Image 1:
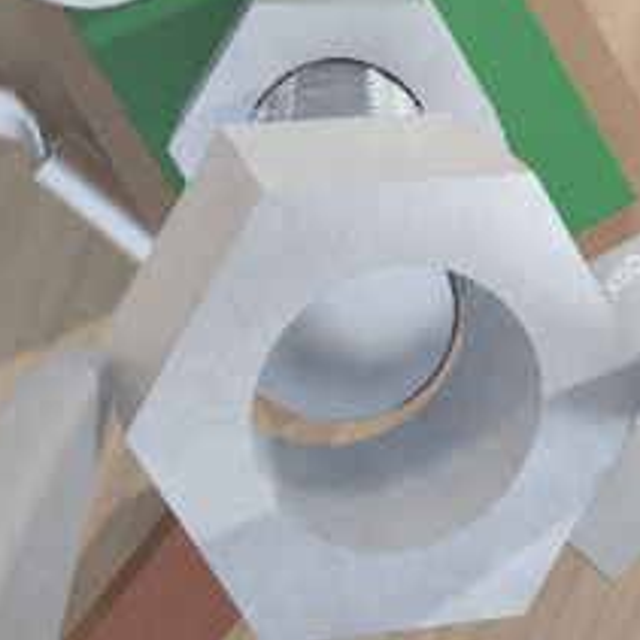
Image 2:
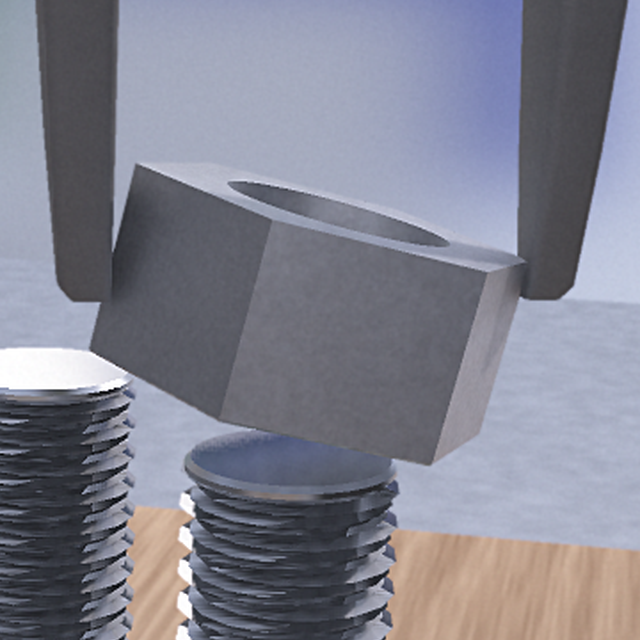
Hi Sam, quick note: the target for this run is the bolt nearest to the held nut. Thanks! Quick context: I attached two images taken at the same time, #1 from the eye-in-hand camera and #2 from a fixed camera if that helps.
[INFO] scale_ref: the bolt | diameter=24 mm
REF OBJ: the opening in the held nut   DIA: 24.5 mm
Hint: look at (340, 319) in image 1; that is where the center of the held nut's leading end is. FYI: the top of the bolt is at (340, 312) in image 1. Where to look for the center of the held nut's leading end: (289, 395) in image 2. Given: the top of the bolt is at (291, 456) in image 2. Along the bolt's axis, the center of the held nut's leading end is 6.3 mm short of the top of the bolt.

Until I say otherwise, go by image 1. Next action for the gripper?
Swing the held nut's back end 13.2° left, pivoting on its leading end. Move the held nut 1.8 mm farther from the camera. Then slide it straight on.
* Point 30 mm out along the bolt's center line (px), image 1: (342, 451)
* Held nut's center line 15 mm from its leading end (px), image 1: (381, 384)
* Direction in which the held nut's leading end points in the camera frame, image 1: [-0.23, -0.16, 0.96]
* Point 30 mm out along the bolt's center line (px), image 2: (301, 179)
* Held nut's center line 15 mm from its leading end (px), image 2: (325, 262)
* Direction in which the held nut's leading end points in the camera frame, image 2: [-0.27, 0.95, 0.19]
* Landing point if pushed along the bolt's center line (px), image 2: (287, 451)
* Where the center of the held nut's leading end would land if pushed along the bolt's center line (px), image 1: (339, 295)
